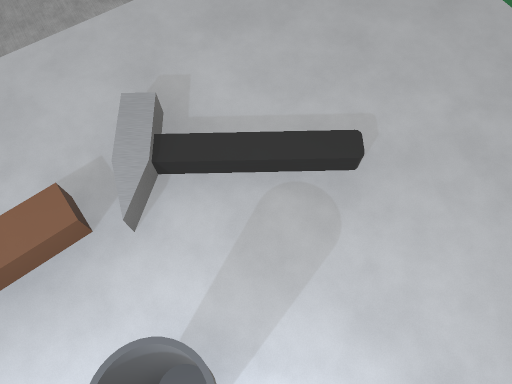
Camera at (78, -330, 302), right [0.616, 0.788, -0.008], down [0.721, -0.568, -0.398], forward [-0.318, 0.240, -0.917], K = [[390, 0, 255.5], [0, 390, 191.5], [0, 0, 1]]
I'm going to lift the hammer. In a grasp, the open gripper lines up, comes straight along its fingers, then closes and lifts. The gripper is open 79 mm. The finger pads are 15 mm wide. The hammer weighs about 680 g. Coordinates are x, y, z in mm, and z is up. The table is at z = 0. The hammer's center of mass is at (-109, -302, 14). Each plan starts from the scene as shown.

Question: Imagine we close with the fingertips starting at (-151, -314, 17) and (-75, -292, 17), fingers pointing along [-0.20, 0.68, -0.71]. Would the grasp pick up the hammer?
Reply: No.

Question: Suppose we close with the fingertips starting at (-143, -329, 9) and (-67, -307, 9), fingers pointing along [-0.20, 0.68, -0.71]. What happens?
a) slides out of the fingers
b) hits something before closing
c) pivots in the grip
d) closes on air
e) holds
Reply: e

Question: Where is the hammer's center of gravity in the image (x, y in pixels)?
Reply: (148, 148)
